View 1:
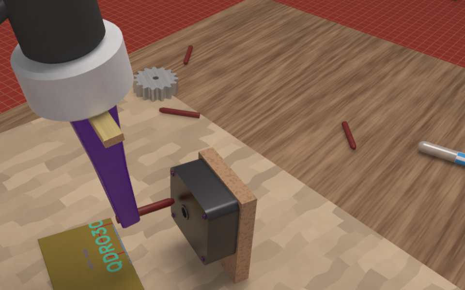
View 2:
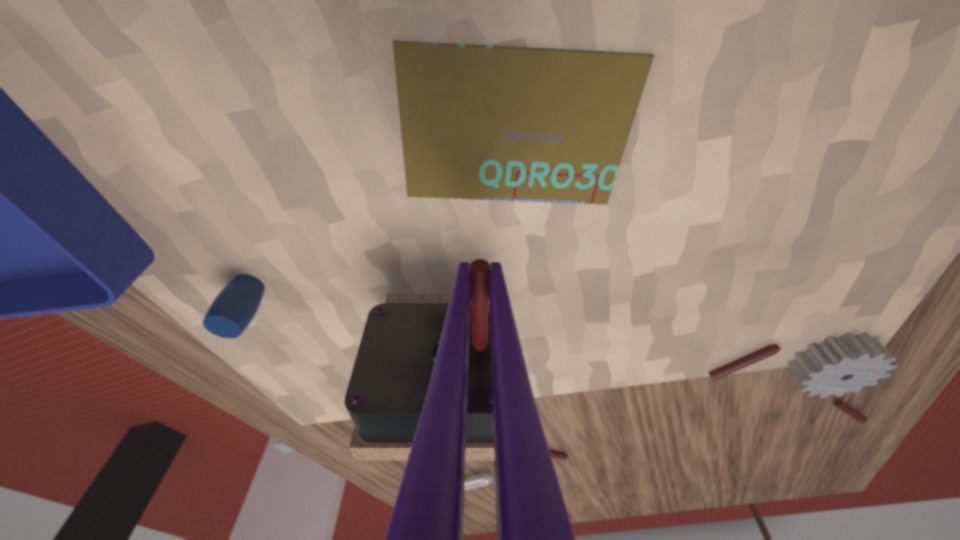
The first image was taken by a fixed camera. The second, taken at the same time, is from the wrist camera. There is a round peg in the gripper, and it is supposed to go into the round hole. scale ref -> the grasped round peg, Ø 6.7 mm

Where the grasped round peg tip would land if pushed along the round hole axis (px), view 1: (175, 200)
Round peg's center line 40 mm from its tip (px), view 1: (125, 216)
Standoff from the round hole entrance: 1.2 mm
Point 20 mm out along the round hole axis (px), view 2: (439, 318)
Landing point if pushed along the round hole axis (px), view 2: (479, 349)
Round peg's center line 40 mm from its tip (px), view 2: (479, 279)
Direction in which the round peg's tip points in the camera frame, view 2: [0.00, 0.74, 0.68]
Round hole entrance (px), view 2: (443, 349)
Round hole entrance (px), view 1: (183, 212)
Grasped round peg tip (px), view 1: (173, 200)
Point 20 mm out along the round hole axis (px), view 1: (159, 220)
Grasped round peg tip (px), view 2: (479, 347)
